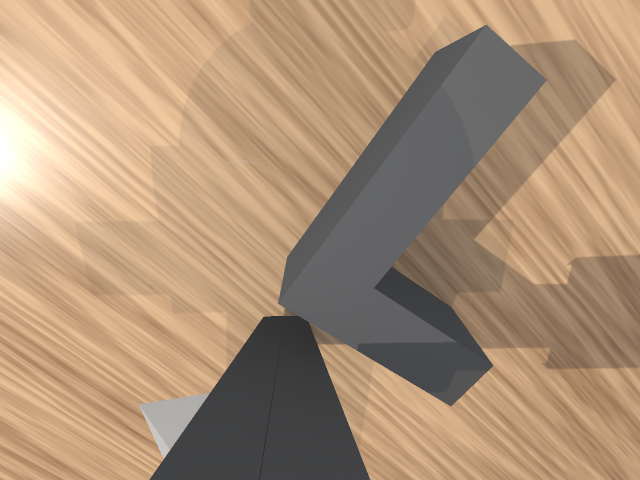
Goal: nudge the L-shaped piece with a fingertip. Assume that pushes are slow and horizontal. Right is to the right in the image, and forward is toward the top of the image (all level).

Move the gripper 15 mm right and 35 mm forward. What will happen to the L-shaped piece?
It slides, and turns clockwise by about 15° (seen from above).

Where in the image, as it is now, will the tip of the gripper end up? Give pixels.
(330, 233)

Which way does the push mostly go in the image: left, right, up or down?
up

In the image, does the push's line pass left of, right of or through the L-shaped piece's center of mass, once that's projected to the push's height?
Left of it

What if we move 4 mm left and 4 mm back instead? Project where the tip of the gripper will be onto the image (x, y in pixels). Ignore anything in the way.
(275, 343)

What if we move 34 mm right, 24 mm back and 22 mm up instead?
(396, 443)
